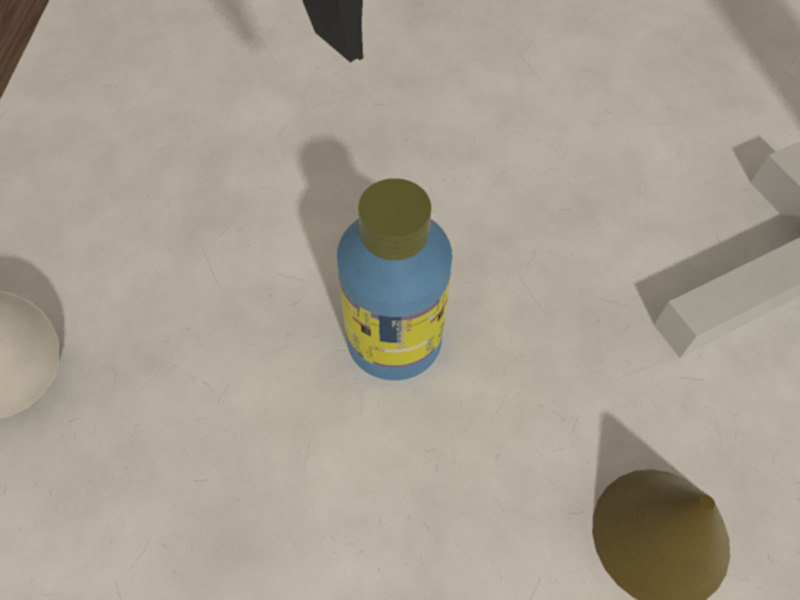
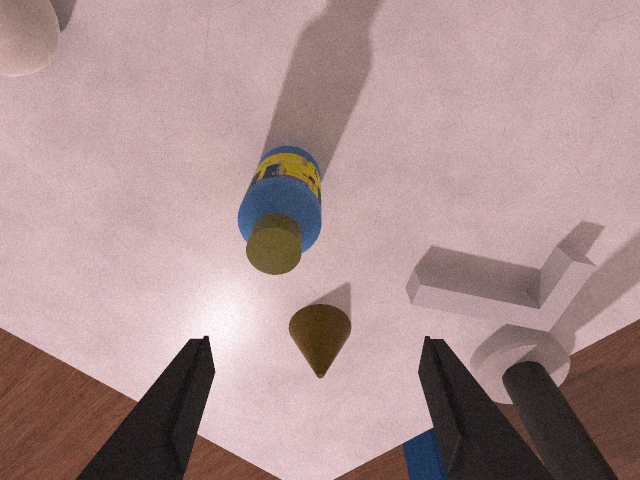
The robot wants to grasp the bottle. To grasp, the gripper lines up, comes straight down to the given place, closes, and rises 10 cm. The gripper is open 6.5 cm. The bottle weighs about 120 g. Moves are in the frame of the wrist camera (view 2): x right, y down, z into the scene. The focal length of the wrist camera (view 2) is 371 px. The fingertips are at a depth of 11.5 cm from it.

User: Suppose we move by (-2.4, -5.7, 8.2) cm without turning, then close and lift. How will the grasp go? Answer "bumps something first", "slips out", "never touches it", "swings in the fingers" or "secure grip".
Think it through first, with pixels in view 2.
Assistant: Open fingertips: (212, 200) and (334, 200)
Their height above the table: 8.5 cm
Way in: clear.
The fingers overlap it by 2.3 cm from their tips.
They meet a corner or a slope.
That's too steep for friction to hold.
Answer: slips out

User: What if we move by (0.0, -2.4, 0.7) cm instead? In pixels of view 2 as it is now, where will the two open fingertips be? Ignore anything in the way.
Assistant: (218, 275) and (415, 275)

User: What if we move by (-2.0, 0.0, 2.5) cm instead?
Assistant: (178, 333) and (350, 333)

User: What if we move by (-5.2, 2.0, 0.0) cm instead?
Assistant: (46, 419) and (255, 419)

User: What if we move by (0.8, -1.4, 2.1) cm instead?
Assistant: (252, 299) and (428, 299)
